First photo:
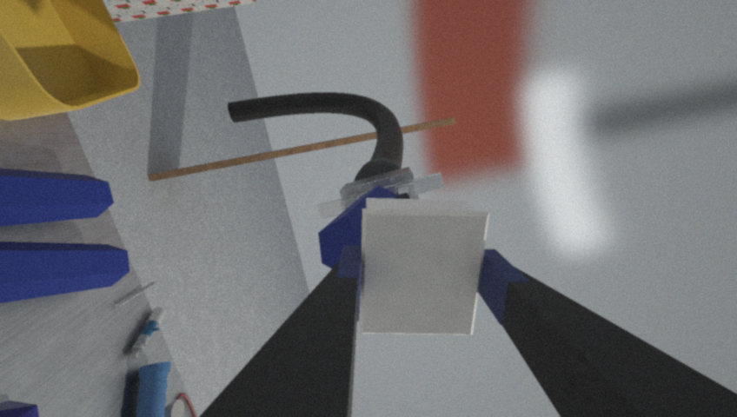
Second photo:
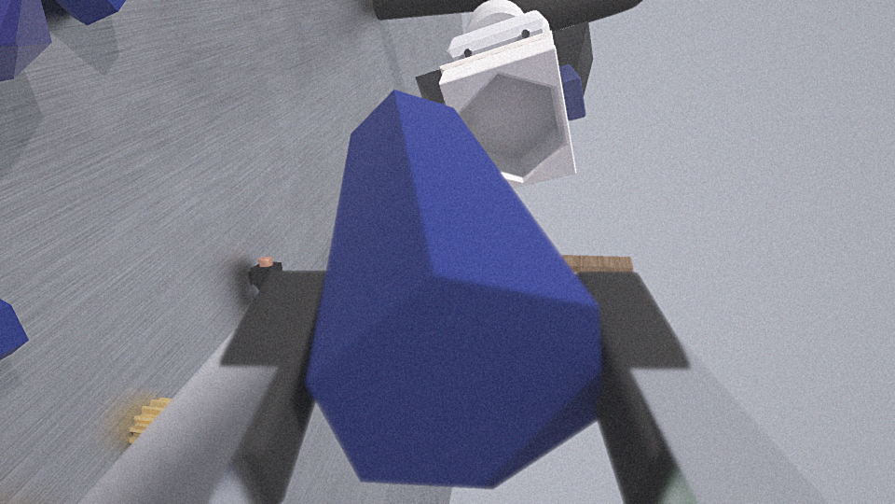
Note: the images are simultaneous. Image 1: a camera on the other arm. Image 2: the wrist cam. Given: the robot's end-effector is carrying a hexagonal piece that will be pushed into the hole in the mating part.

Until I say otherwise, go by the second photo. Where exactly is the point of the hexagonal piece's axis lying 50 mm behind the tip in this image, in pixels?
(426, 219)
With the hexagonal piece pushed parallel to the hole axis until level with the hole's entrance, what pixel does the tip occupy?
(422, 119)
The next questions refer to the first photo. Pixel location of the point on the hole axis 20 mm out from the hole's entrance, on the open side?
(404, 234)
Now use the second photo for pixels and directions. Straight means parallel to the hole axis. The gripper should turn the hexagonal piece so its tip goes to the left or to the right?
So the tip goes to the right.
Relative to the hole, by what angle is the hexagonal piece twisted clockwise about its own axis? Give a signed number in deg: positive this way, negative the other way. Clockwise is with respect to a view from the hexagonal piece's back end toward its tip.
6
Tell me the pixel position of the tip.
(409, 150)
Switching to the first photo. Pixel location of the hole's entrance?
(410, 249)
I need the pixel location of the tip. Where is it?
(346, 248)
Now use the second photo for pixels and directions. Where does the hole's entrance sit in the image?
(510, 130)
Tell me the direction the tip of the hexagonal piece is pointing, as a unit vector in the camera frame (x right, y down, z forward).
[-0.14, -0.50, 0.86]
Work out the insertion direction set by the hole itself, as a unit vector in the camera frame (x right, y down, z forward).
[0.08, -0.56, 0.82]
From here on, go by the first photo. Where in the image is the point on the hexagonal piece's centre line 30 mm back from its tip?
(360, 231)
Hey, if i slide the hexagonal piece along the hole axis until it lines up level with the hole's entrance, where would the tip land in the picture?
(342, 275)
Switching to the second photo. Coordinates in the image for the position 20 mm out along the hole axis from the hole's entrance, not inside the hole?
(513, 151)
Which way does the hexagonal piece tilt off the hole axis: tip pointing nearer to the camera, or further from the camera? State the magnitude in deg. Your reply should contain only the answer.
further, 6°
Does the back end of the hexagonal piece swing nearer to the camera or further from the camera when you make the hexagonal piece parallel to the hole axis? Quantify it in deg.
further, 6°
